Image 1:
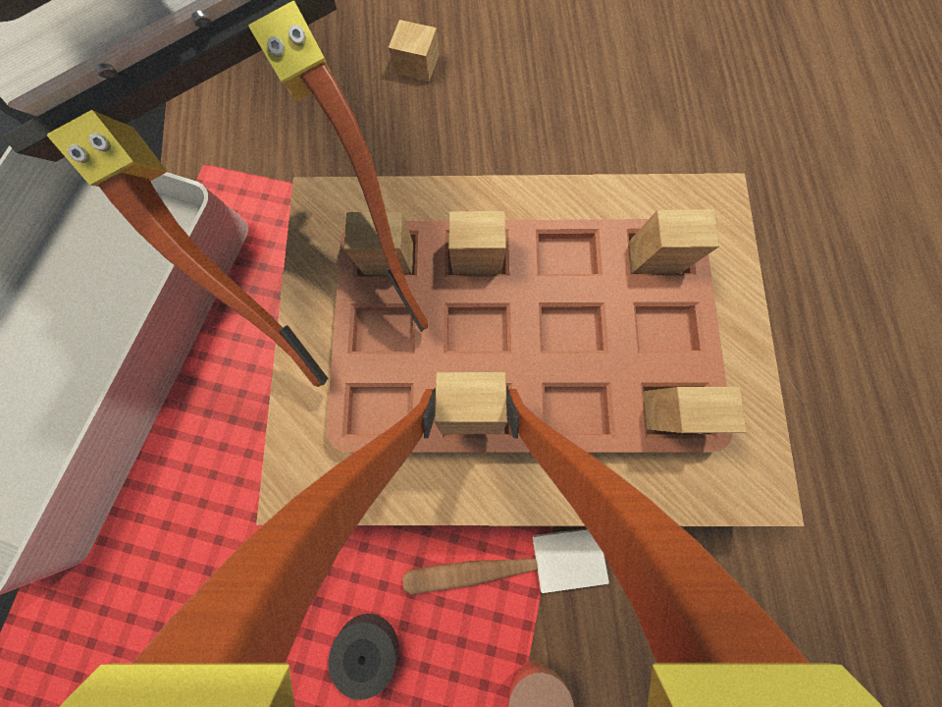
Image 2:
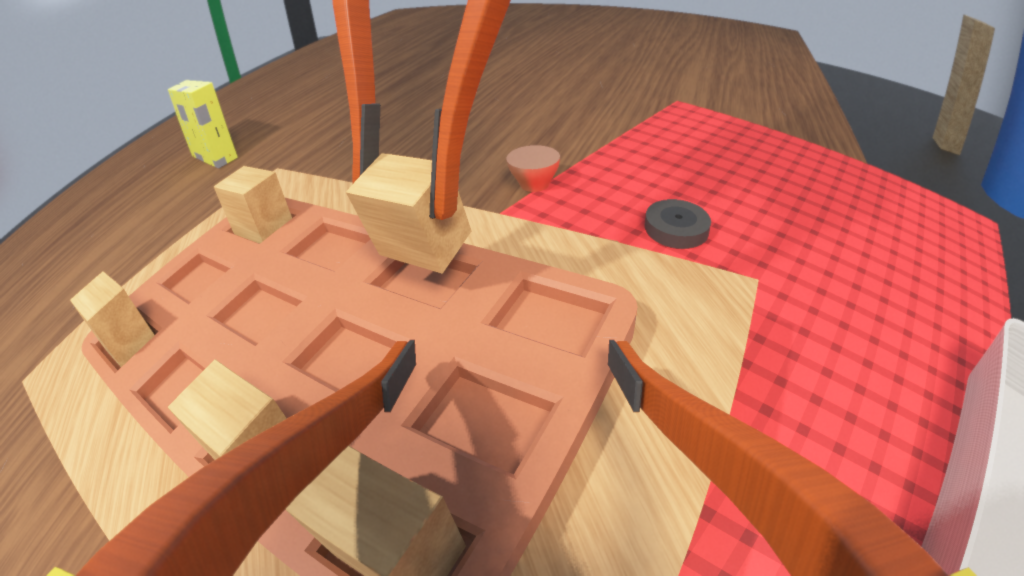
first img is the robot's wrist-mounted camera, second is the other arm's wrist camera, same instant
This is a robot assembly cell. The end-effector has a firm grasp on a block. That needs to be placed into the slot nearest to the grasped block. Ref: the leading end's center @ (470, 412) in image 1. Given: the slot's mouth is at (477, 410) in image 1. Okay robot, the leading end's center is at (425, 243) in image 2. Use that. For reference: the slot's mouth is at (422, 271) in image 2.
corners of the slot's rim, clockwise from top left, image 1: (446, 386), (508, 386), (509, 434), (446, 434)
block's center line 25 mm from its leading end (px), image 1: (470, 399)
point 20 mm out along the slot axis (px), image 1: (478, 409)
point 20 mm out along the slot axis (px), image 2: (410, 224)
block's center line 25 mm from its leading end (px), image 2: (400, 187)
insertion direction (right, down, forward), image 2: [0.07, 0.75, 0.66]
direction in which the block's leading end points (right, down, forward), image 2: [0.18, 0.61, 0.77]
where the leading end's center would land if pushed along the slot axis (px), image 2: (431, 271)
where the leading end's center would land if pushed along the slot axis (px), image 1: (471, 412)
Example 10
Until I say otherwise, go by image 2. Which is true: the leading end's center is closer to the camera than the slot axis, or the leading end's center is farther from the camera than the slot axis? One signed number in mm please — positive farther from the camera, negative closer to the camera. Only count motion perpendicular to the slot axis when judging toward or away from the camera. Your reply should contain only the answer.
-1.4
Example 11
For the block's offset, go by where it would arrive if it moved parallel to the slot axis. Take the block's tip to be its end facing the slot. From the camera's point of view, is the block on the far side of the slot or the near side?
The near side
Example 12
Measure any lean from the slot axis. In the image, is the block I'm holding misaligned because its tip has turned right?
Yes
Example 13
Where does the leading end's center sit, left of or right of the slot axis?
right
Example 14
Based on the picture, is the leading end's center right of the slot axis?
yes
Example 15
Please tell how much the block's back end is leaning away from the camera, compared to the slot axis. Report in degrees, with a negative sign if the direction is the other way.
-8
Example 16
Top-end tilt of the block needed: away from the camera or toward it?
The top end needs tilting 8° away from the camera.
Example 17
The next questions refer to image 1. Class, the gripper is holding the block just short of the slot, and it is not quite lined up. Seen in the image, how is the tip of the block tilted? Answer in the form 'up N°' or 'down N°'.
down 12°
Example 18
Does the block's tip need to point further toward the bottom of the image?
No
